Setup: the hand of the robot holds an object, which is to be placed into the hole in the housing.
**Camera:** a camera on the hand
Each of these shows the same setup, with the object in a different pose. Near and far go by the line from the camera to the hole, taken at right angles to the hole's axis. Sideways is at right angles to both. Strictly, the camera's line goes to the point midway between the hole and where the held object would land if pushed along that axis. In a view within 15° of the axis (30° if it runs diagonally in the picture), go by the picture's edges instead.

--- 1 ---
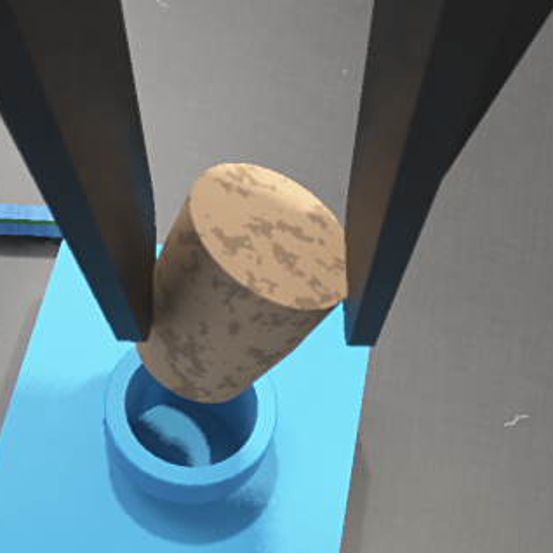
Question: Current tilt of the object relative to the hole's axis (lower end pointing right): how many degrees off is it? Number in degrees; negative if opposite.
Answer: -17

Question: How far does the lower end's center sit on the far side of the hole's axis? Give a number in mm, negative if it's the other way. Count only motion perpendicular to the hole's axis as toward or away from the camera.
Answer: -5

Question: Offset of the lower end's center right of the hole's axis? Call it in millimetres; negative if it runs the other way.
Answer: -1

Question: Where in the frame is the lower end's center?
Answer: (193, 348)

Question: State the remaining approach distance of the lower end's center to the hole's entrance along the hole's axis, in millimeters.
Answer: 31 mm

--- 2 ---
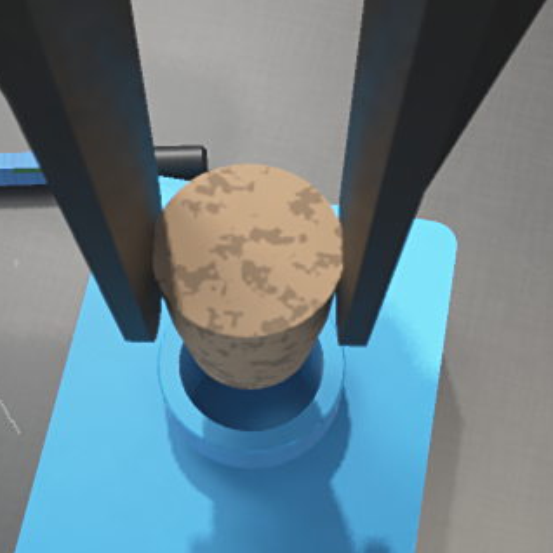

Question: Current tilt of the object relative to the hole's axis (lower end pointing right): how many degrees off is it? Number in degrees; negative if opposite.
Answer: 0

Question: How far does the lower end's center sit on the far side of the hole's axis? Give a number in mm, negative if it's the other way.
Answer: 0

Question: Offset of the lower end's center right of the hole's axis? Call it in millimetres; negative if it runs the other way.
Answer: 0

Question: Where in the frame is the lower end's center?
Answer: (250, 329)

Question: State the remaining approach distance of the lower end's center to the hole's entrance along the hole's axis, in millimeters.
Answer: 14 mm

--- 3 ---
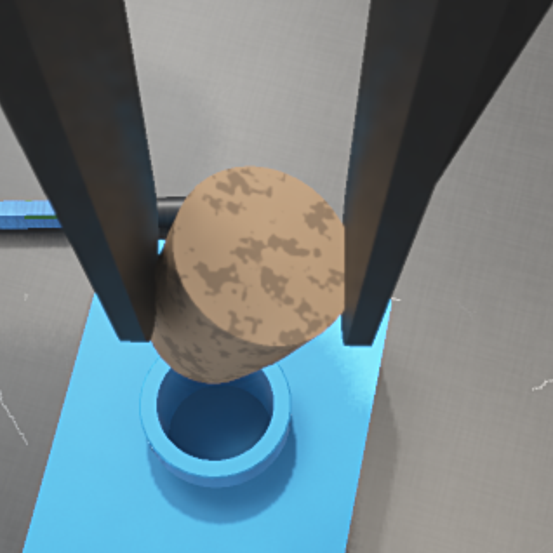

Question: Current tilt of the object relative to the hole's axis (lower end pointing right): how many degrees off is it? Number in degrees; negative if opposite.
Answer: -20

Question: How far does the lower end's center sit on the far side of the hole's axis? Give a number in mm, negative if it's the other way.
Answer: -3

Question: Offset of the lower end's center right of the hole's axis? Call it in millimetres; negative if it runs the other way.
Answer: 1

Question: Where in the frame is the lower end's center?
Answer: (208, 322)

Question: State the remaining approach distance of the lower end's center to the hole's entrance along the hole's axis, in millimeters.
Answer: 54 mm

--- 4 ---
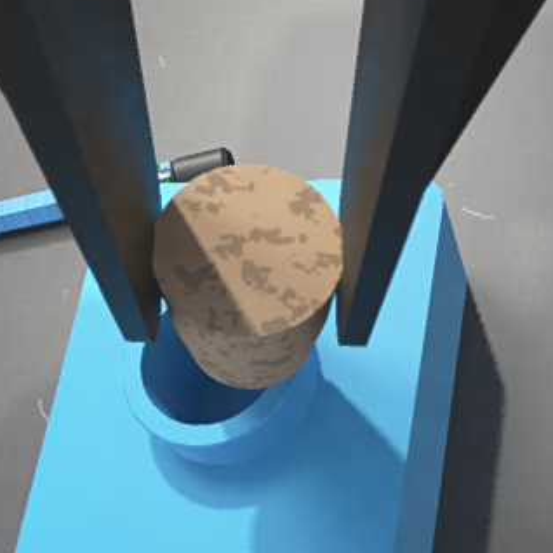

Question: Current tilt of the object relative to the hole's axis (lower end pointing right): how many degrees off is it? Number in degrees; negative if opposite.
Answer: -14

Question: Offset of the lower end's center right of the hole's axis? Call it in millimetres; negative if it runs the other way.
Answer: 8

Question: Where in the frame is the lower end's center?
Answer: (250, 329)

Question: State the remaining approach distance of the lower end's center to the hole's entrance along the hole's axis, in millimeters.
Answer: 6 mm

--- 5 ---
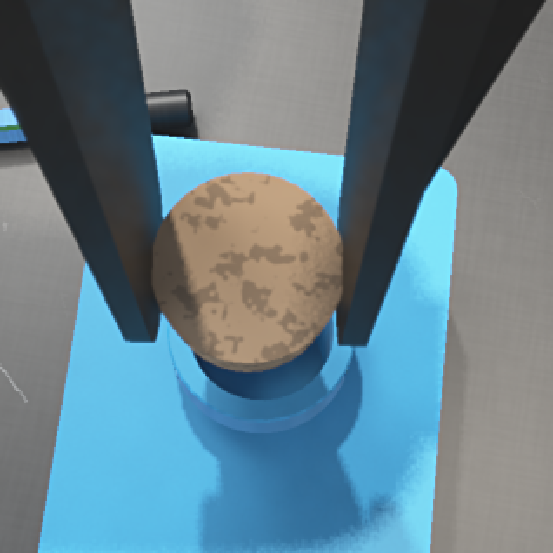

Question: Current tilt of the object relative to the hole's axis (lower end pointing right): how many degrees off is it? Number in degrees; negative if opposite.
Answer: 0

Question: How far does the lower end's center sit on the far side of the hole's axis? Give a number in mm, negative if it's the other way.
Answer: 0

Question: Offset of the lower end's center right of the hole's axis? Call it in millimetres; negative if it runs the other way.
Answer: -2

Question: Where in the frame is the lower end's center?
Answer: (248, 308)

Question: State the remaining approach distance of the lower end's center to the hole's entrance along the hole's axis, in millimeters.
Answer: 13 mm

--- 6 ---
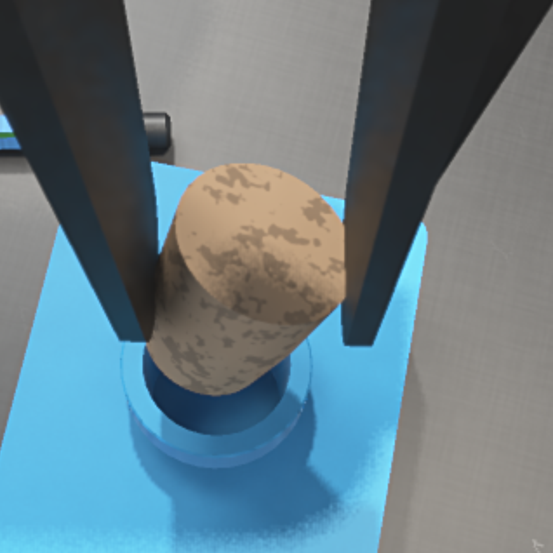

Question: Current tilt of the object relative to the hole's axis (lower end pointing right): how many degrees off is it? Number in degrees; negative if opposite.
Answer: -18

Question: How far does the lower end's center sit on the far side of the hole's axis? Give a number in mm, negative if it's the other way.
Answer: 1

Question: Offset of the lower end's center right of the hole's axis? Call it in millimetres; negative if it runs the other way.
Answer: -2

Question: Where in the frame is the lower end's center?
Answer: (206, 337)

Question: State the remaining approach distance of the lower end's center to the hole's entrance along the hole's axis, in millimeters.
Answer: 12 mm

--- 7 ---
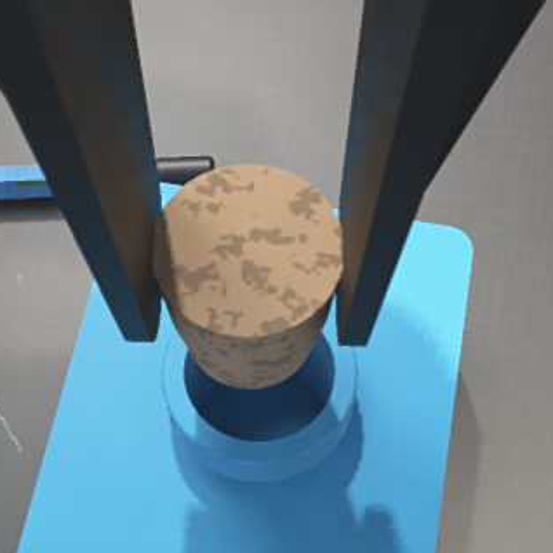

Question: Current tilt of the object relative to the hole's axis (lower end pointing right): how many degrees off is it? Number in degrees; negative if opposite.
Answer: -1

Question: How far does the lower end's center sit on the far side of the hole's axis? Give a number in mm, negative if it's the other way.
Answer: 4

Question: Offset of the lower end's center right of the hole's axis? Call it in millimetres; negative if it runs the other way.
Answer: -1

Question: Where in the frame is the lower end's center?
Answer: (250, 329)

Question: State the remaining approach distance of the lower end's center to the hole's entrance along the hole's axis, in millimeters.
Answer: 8 mm

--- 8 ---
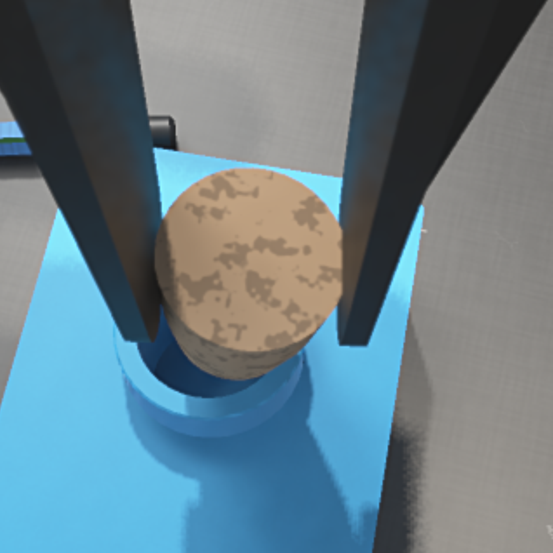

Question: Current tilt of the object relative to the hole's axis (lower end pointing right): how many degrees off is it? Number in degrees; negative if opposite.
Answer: -5

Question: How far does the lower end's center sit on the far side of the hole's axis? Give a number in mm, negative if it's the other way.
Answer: -3

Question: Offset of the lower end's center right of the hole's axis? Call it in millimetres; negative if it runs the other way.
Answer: 5

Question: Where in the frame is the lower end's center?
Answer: (236, 318)

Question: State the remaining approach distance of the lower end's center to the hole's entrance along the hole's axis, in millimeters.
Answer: 9 mm
